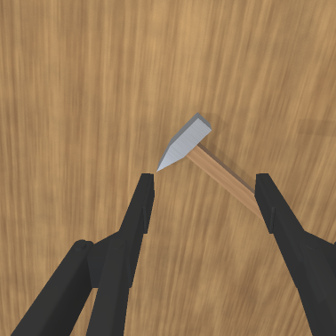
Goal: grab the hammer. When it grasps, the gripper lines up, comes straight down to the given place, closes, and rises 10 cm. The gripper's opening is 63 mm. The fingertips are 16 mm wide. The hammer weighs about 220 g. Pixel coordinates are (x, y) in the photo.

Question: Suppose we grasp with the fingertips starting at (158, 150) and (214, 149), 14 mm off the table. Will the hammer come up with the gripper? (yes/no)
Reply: yes
